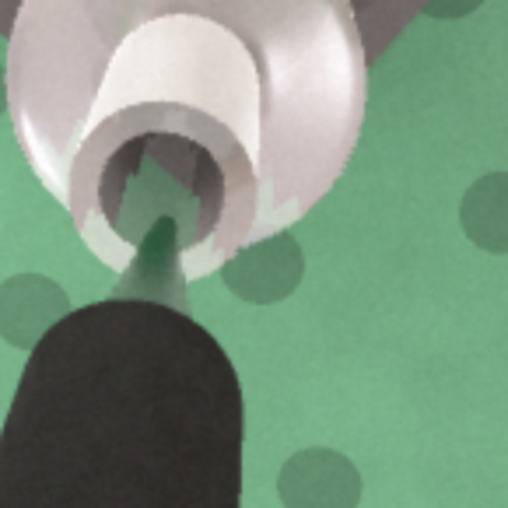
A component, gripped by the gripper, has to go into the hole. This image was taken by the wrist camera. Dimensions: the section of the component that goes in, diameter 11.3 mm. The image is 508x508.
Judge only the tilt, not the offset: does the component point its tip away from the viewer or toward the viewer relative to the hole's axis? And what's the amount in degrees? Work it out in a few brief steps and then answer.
Tip at (164, 226)
50 mm back along its center line: (123, 440)
If it were straight, that would be at (125, 446)
The difference has a component of 5.2 px toward the viewer
At about 13.15 px/mm, that's 5.2 / 13.15 = 0.4 mm
Its tail end leans asin(0.4 / 50) = 0° that way
Answer: 0°

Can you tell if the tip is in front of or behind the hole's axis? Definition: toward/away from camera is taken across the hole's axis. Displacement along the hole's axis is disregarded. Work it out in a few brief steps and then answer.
Tip at (164, 226), hole at (161, 193)
Gap along the axis ≈ 0.2 mm
Pushed straight in, it lands at (164, 226)
Its miss has a component of 32.0 px away from the viewer
Scale that way ≈ 9.67 px/mm
Offset = 32.0 / 9.67 = 3.3 mm
Answer: behind

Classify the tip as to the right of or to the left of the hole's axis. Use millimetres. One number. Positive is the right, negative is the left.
0.9

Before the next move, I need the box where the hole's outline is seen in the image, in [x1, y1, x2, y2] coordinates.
[98, 131, 225, 253]

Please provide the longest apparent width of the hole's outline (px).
128

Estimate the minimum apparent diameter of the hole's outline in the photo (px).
121

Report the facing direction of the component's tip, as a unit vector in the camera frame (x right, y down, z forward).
[0.15, -0.15, 0.98]

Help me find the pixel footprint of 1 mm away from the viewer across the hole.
9.7

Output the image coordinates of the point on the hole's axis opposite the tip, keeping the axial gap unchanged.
(161, 193)
